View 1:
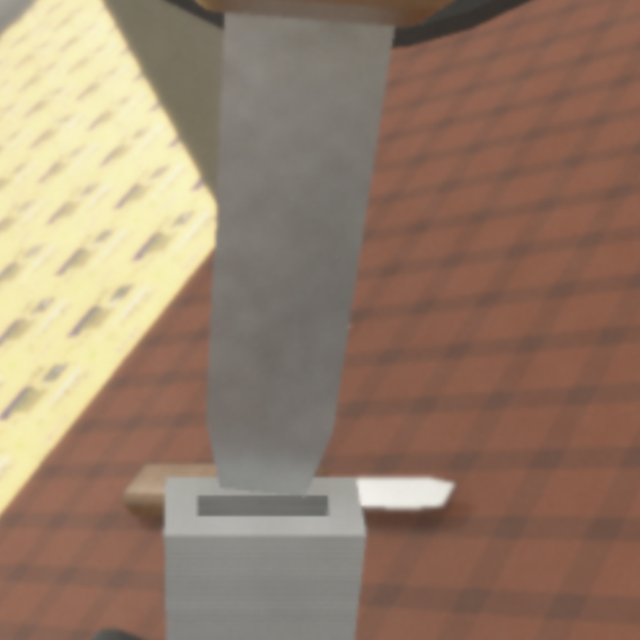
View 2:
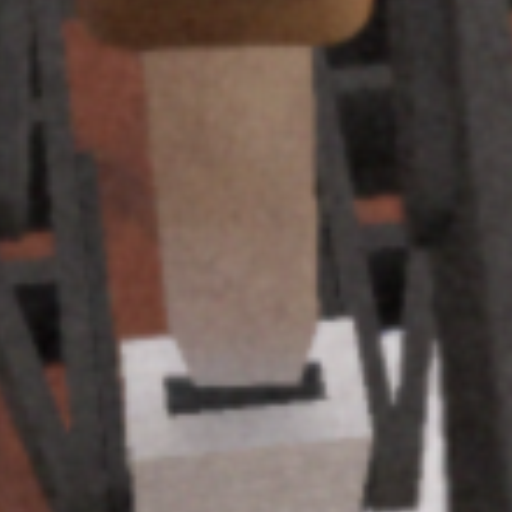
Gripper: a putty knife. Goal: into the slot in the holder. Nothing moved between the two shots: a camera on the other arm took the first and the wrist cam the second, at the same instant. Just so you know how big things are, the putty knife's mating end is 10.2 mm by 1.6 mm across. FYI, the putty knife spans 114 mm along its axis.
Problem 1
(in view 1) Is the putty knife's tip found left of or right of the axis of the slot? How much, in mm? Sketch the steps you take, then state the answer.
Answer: Tip at (262, 488), slot at (263, 505)
Gap along the axis ≈ 1.7 mm
Pushed straight in, it lands at (262, 505)
Its miss has a component of 1.0 px left
Scale that way ≈ 11.59 px/mm
Offset = 1.0 / 11.59 = 0.1 mm
=> left, 0.1 mm
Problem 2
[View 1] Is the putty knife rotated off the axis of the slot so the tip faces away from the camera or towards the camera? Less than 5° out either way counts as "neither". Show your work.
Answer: Tip at (262, 488)
30 mm back along its center line: (294, 175)
If it were straight, that would be at (277, 140)
The difference has a component of 27.7 px towards the camera
At about 5.72 px/mm, that's 27.7 / 5.72 = 4.8 mm
Its back end leans asin(4.8 / 30) = 9° that way, so its tip points away from the camera
=> away
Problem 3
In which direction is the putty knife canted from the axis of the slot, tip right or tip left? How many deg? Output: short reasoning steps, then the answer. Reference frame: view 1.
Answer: Tip at (262, 488)
30 mm back along its center line: (294, 175)
If it were straight, that would be at (277, 140)
The difference has a component of 17.4 px right
At about 14.6 px/mm, that's 17.4 / 14.6 = 1.2 mm
Its back end leans asin(1.2 / 30) = 2° that way, so its tip points left
=> left, 2°
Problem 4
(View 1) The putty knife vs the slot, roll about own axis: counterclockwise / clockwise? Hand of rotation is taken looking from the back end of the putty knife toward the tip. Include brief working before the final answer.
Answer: Across its tip, its midline runs from (220, 484) to (305, 493)
Matched to the slot, that would run from (220, 487) to (305, 489)
So it's rolled about 6° clockwise
=> clockwise
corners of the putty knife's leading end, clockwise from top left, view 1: (220, 481), (305, 489), (305, 496), (219, 488)
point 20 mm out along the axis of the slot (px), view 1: (272, 294)
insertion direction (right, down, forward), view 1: [0.00, 0.75, 0.66]
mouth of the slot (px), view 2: (244, 388)
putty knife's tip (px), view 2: (246, 379)
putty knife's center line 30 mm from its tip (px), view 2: (231, 124)
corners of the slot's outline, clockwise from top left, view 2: (162, 376), (321, 359), (327, 399), (167, 416)
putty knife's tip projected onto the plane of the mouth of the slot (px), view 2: (246, 389)
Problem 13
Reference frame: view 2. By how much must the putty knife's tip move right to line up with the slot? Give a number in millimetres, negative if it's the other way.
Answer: -0.1
